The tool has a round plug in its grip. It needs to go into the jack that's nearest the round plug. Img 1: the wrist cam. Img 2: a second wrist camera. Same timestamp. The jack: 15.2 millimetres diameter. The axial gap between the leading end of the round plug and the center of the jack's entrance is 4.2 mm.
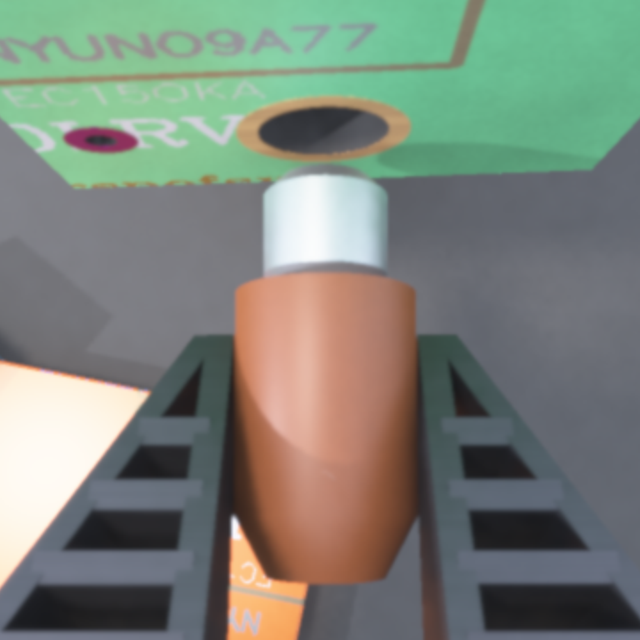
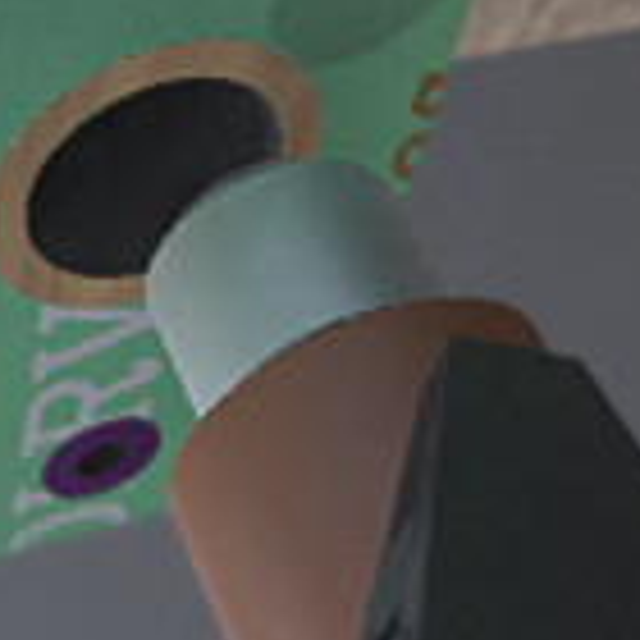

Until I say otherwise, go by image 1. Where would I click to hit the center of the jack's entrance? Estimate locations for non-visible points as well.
(323, 132)

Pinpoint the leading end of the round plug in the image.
(325, 179)

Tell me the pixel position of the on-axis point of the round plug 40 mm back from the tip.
(325, 516)

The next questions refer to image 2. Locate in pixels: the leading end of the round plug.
(258, 223)

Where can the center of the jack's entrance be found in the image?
(156, 182)

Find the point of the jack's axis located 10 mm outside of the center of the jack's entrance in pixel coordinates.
(232, 320)

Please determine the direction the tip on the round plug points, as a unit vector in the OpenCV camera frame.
[-0.40, -0.84, 0.36]

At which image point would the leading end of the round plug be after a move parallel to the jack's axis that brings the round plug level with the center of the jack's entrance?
(226, 167)

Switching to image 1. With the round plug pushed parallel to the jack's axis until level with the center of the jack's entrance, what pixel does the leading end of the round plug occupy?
(324, 145)

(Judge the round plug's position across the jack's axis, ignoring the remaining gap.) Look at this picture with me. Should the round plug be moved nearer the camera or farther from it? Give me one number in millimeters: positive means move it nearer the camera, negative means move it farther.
+4.3 mm

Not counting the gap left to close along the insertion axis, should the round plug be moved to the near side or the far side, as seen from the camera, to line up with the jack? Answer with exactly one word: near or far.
near

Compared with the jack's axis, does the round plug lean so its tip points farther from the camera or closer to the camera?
Farther

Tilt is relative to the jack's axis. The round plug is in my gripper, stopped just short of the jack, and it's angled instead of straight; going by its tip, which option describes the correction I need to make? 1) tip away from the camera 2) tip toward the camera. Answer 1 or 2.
2

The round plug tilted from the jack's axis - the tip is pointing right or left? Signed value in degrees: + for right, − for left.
2
